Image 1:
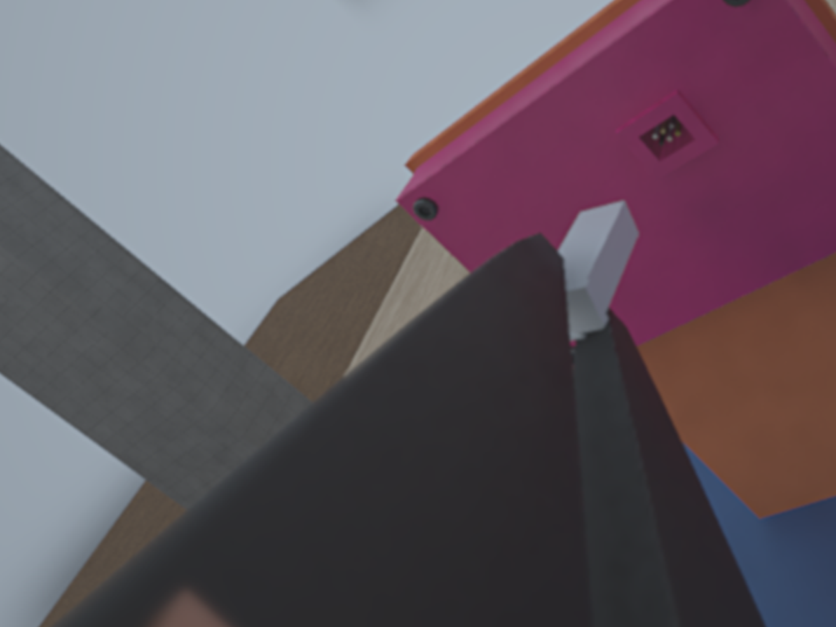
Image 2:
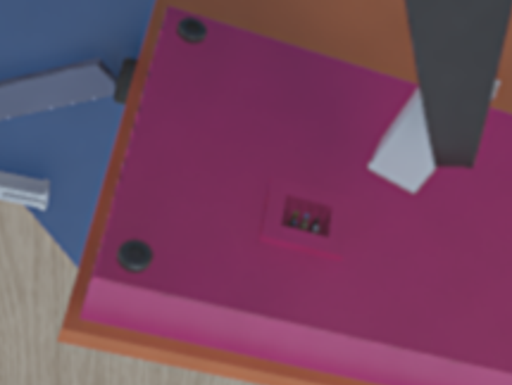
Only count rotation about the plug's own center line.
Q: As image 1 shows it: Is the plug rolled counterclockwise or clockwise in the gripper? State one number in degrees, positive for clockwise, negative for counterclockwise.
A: 19
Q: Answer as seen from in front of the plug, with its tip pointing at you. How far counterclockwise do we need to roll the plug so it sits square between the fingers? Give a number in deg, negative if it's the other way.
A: -19
